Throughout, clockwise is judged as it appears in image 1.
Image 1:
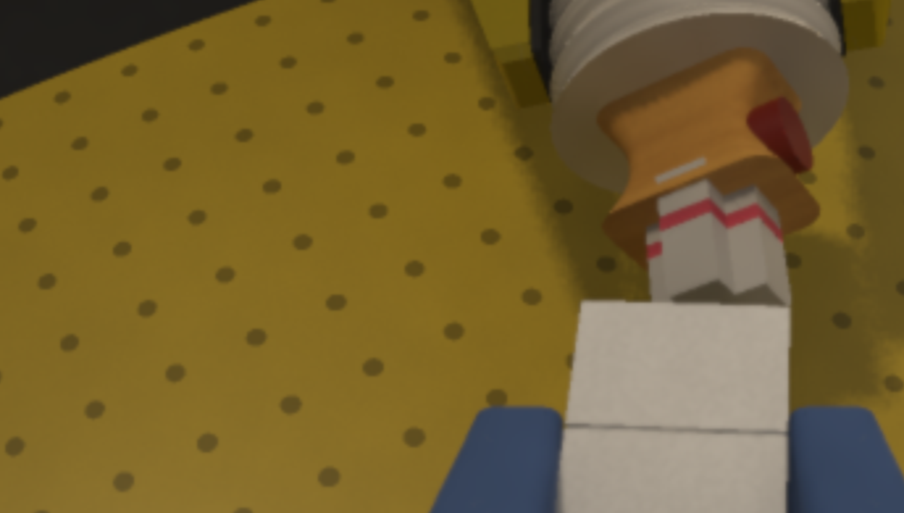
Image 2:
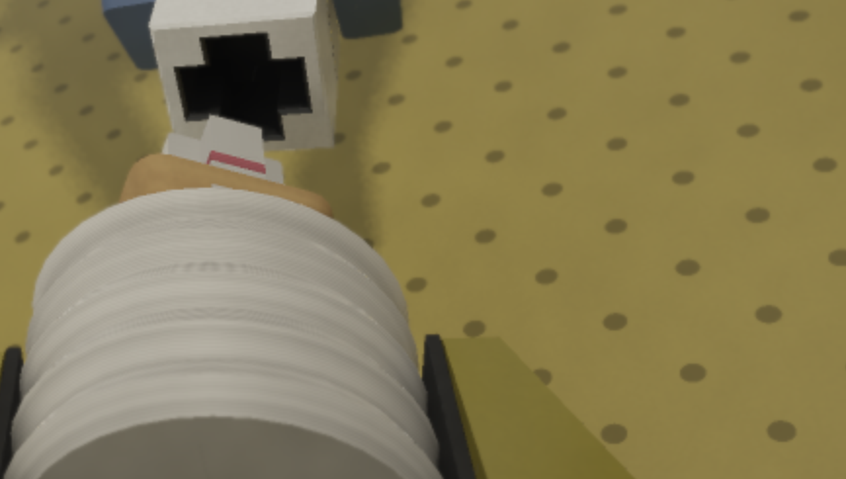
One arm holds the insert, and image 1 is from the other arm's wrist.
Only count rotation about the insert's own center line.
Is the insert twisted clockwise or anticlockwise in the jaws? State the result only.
anticlockwise
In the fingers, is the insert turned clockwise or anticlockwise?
anticlockwise
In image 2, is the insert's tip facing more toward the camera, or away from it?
away
